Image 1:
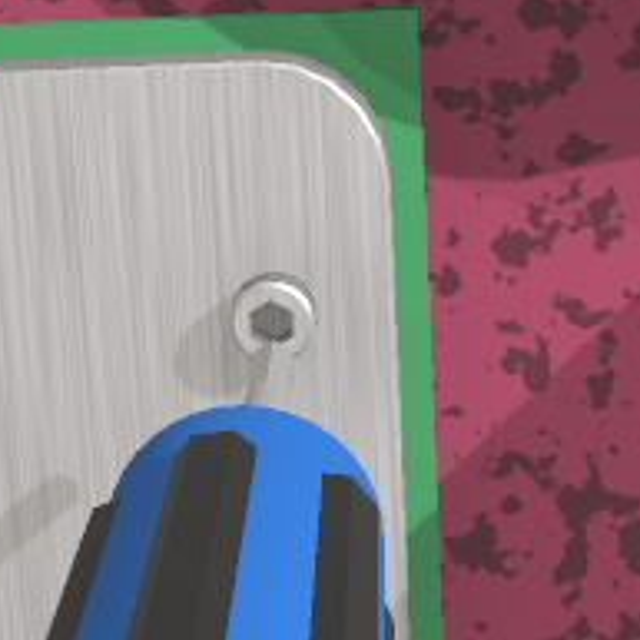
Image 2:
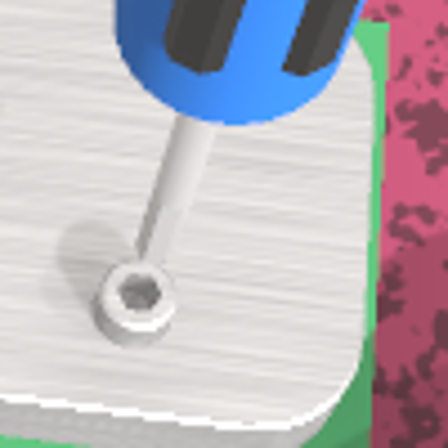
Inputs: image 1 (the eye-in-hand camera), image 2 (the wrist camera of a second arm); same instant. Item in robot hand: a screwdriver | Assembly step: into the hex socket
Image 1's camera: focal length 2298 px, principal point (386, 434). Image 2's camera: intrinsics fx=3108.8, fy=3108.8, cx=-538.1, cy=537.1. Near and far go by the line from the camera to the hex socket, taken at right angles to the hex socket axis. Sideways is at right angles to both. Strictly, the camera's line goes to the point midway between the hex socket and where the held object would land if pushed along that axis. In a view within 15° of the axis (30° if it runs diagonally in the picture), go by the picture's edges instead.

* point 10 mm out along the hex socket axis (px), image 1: (262, 356)
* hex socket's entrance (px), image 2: (139, 292)

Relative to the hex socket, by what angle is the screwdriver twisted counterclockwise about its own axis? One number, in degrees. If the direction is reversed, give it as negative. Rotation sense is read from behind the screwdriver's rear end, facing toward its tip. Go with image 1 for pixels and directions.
-3
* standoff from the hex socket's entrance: 9.1 mm
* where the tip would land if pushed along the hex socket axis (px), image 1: (281, 330)
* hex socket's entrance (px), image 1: (271, 324)

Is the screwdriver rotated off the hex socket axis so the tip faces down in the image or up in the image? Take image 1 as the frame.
up

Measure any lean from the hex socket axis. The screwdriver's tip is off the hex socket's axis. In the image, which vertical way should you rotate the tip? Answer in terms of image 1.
Down
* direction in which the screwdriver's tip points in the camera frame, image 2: [0.06, 0.35, 0.93]
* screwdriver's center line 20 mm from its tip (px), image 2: (194, 128)
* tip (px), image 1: (274, 359)

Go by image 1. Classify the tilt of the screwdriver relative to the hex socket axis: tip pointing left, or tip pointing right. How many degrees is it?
1 deg left
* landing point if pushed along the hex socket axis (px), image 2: (132, 299)
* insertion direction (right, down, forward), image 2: [0.01, 0.36, 0.93]
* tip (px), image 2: (154, 249)
